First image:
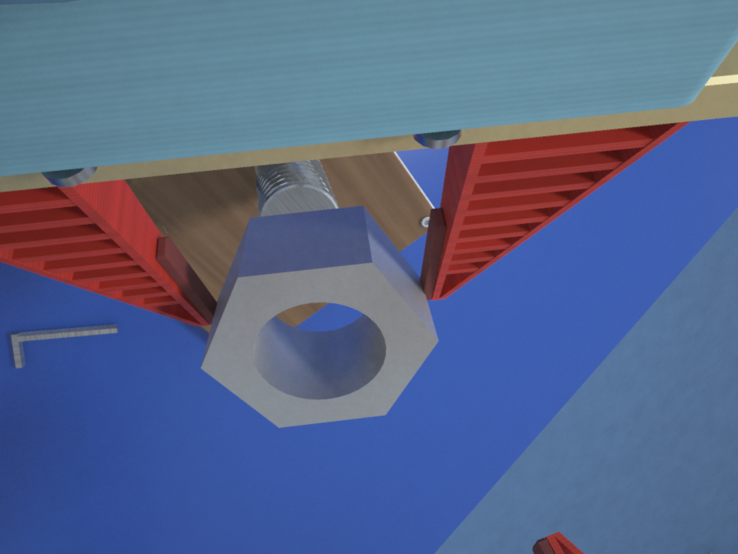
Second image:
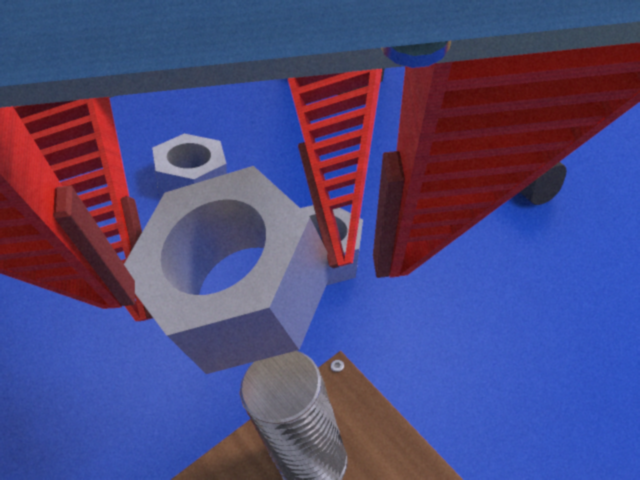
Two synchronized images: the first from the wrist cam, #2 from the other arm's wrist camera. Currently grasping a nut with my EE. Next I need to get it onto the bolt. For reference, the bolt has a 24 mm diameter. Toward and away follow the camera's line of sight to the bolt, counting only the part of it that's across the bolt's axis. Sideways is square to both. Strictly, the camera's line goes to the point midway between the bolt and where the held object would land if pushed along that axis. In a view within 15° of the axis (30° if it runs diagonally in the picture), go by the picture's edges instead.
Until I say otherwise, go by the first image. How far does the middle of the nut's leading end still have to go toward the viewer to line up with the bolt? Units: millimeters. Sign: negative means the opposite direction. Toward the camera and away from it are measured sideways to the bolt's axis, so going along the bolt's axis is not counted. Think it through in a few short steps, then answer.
The first image: leading end at (319, 288), bolt at (300, 223)
The second image: leading end at (246, 291), bolt at (279, 383)
Let g be the gap along the axis, d the offset away from the first image's camera, and s the offset to the right in the first image
s ≈ 0.7 mm
In the first image it looks 14.7 mm out along the axis: 0.43 g + 0.9 d = 14.7
In the second image it looks 23.3 mm out along the axis: 0.5 g - 0.85 d - 0.18 s = 23.3
Solving: g = 41.2 mm, d = -3.3 mm
Final answer: -3.3
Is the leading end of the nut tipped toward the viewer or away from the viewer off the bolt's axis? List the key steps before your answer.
If it were straight, the nut would be seen about 33° from end-on
It's seen about 37° from end-on
Its rear end leans 37 - 33 = 4° away from the viewer, so its leading end points toward the viewer
Final answer: toward
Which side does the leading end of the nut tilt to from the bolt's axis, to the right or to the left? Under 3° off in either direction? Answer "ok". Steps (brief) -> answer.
Leading end at (319, 288)
20 mm back along its center line: (320, 353)
If it were straight, that would be at (333, 345)
The difference has a component of 14.3 px to the left
At about 5.41 px/mm, that's 14.3 / 5.41 = 2.6 mm
Its rear end leans asin(2.6 / 20) = 7° that way, so its leading end points to the right
Final answer: right
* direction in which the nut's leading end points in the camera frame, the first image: [-0.09, -0.58, 0.81]
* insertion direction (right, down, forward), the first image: [-0.21, -0.51, 0.84]
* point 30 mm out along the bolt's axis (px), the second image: (255, 327)
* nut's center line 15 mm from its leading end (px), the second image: (222, 258)
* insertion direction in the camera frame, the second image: [0.16, 0.62, 0.77]
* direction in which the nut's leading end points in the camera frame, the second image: [0.27, 0.54, 0.80]
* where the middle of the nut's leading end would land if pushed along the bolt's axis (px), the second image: (280, 373)
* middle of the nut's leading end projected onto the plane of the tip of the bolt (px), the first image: (300, 212)
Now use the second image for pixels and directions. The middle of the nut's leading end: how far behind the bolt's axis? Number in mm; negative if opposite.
3.0
